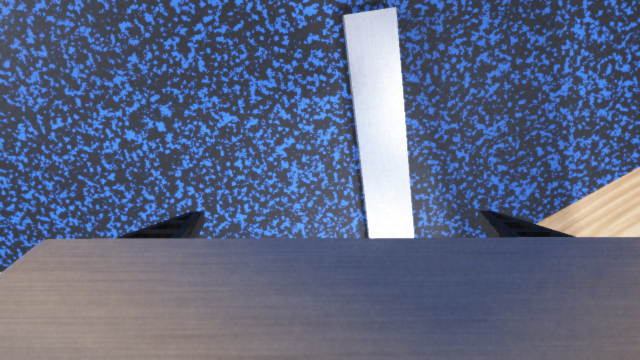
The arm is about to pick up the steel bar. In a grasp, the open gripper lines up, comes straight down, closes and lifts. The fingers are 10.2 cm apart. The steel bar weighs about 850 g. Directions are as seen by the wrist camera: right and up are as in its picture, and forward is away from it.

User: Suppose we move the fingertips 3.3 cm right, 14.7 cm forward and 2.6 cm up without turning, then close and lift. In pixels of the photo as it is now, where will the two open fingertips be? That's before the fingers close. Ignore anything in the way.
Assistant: (305, 162) and (448, 162)

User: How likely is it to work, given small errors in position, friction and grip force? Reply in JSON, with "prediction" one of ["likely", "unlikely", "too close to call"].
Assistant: {"prediction": "likely"}

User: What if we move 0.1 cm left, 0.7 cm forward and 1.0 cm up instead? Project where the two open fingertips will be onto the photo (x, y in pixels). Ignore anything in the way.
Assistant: (207, 190) and (469, 190)

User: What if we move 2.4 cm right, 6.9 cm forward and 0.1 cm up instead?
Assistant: (284, 203) and (475, 202)
